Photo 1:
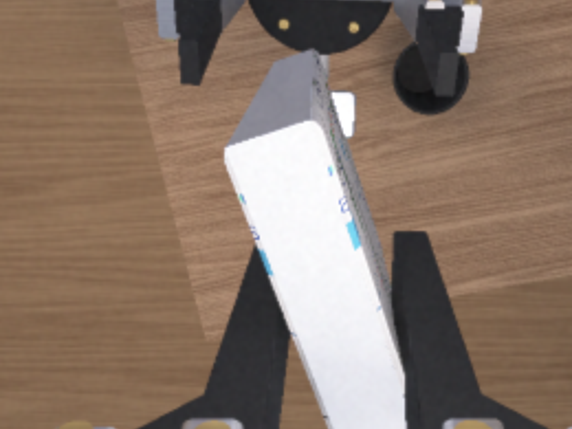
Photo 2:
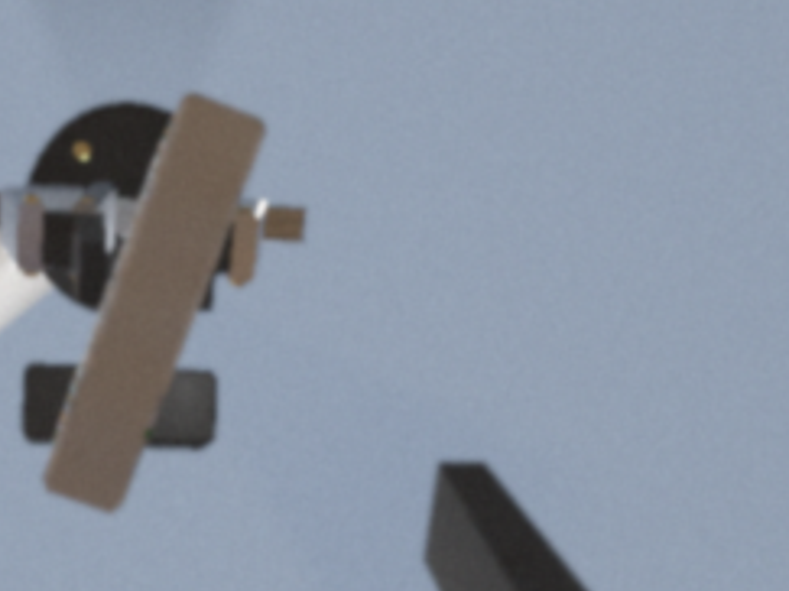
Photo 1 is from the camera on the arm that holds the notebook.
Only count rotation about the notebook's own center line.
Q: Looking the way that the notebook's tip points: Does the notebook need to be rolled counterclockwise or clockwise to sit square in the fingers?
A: clockwise

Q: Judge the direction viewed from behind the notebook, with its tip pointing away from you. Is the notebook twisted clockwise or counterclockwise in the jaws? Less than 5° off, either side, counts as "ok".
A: counterclockwise

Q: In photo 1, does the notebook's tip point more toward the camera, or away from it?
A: away
